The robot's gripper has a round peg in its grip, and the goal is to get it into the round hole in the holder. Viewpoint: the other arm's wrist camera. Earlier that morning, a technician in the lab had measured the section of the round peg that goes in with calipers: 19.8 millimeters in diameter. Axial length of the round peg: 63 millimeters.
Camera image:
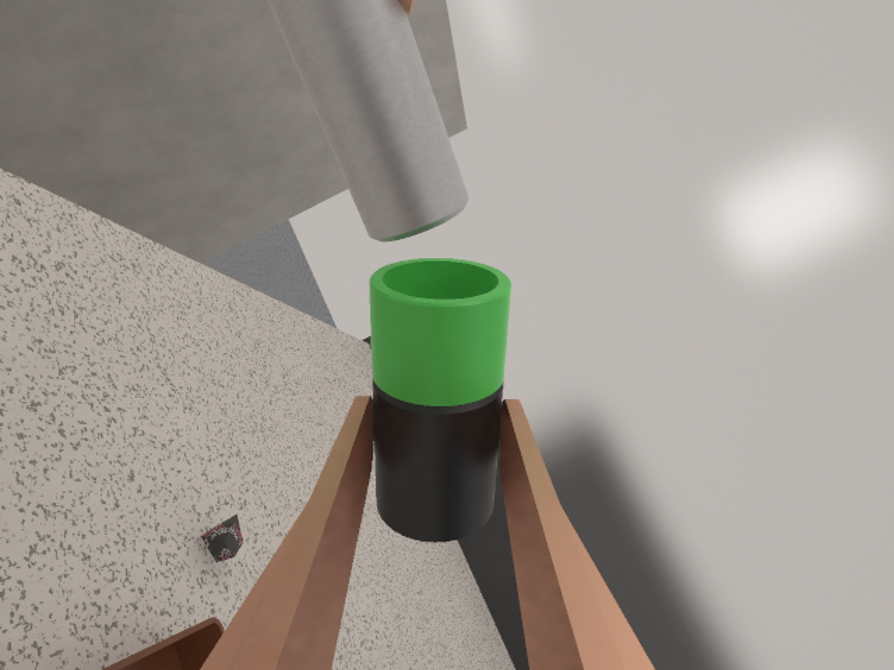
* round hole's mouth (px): (440, 278)
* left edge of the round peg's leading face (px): (377, 237)
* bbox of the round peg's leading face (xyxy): [377, 203, 464, 242]
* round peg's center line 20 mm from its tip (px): (378, 113)
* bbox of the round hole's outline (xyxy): [382, 260, 498, 299]
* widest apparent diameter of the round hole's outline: 116 px
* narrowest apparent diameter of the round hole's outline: 38 px
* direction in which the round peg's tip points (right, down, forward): [0.34, 0.85, 0.40]
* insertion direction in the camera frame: [-0.03, 0.90, 0.43]
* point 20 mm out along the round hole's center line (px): (443, 165)
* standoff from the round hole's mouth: 9 mm
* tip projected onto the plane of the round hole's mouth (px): (420, 268)
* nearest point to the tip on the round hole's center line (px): (441, 229)
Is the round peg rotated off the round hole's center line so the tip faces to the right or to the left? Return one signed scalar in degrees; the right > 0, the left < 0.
22
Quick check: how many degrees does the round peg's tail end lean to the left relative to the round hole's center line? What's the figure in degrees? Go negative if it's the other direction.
22
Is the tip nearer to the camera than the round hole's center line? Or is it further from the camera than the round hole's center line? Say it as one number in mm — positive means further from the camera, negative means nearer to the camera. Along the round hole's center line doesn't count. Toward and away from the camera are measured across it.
6
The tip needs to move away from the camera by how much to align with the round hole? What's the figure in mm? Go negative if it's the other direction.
-6
